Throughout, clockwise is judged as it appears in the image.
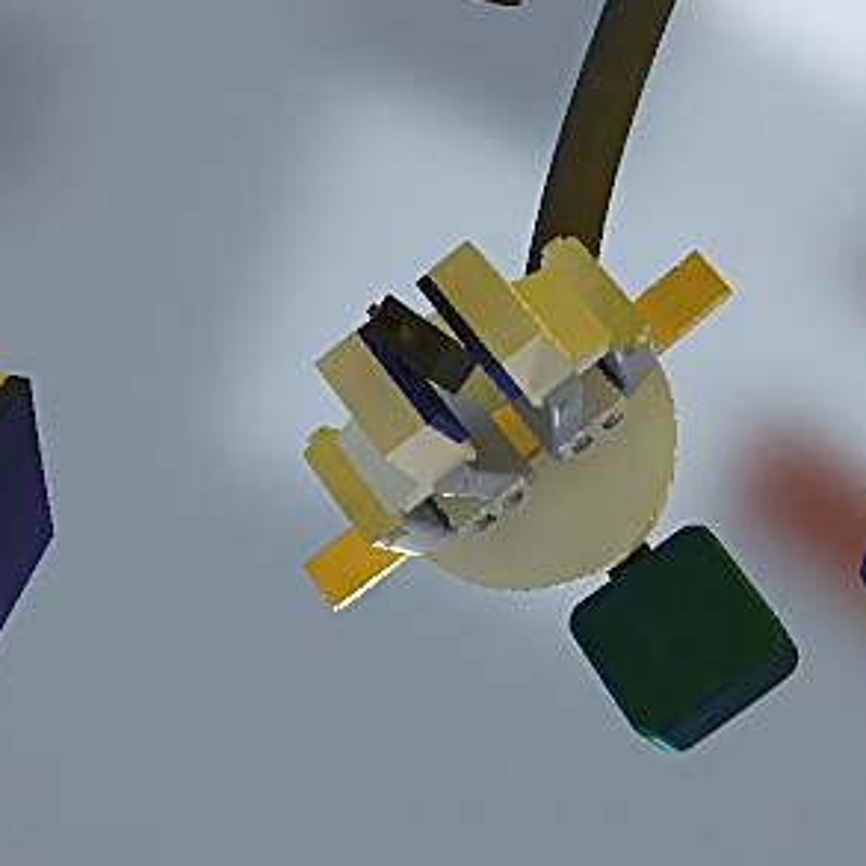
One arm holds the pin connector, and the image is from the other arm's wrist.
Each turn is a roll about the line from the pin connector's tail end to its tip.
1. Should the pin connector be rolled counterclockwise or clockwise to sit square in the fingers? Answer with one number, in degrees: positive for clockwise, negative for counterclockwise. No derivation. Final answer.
+15.6
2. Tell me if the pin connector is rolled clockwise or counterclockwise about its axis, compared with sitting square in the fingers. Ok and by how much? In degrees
Counterclockwise, 15.6°
